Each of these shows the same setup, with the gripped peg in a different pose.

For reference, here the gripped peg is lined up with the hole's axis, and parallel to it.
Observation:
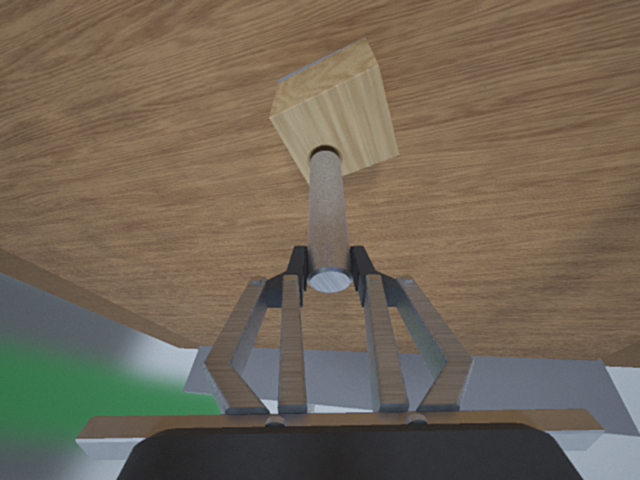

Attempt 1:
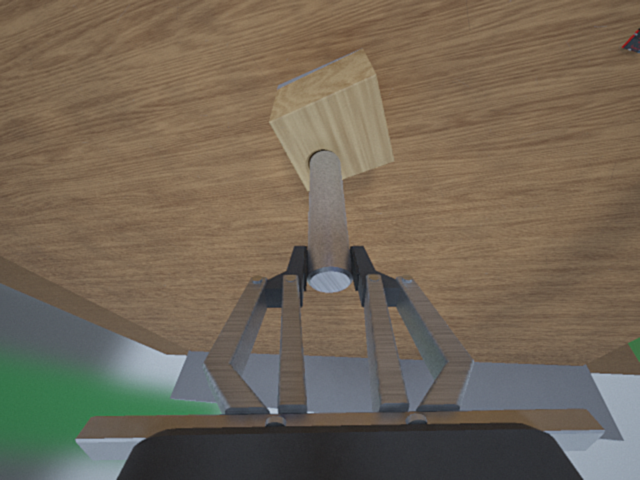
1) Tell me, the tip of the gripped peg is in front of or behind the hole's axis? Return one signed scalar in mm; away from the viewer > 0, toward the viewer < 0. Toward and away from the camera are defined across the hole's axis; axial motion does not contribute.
-5

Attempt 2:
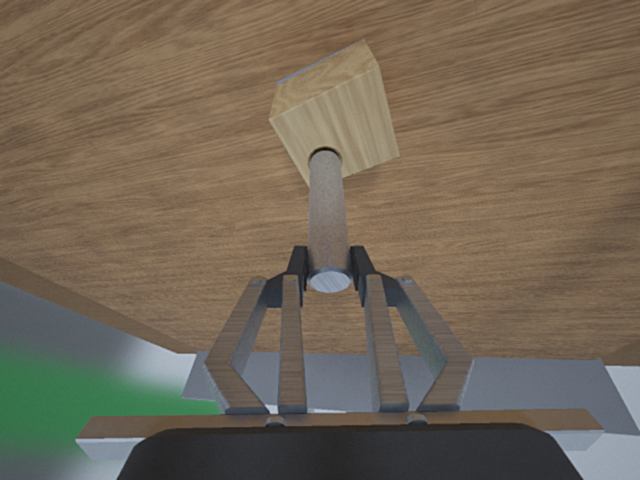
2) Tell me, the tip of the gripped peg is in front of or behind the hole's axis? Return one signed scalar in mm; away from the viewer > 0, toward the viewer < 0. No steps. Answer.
0

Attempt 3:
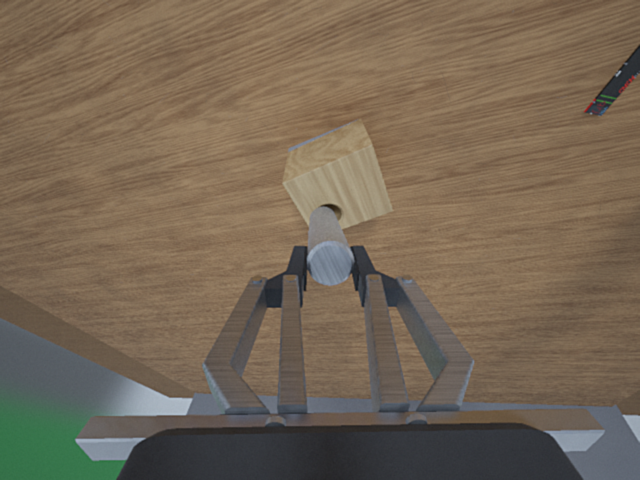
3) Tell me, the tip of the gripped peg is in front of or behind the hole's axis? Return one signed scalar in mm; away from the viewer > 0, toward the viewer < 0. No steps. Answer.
-1

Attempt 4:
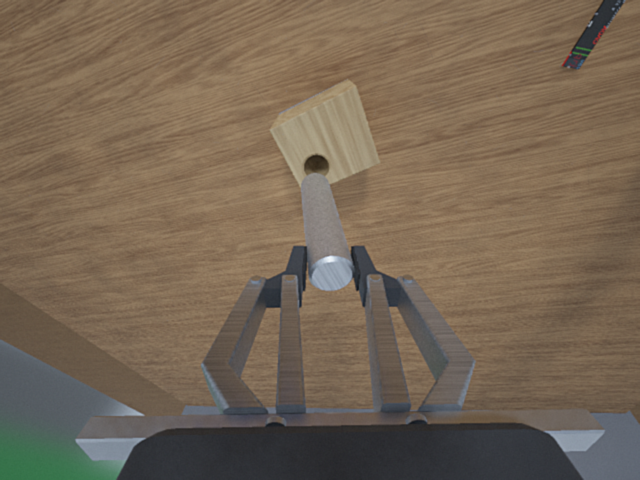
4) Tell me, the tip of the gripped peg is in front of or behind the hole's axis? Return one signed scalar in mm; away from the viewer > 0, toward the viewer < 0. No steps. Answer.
+4

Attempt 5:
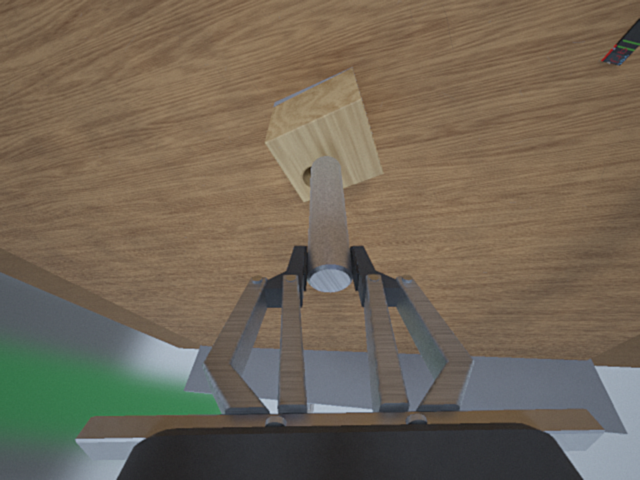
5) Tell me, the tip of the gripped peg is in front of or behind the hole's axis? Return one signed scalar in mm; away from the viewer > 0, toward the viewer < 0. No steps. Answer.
-17

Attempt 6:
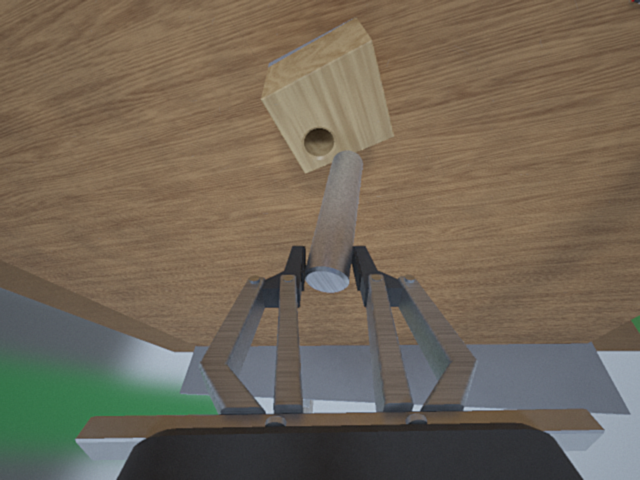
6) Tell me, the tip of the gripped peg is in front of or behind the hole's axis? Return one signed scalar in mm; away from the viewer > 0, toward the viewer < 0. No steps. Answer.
+13
